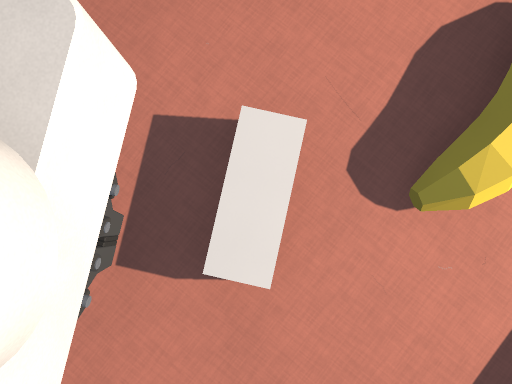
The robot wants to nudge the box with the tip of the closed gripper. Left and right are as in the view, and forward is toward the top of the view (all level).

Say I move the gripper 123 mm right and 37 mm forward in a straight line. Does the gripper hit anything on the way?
Yes.
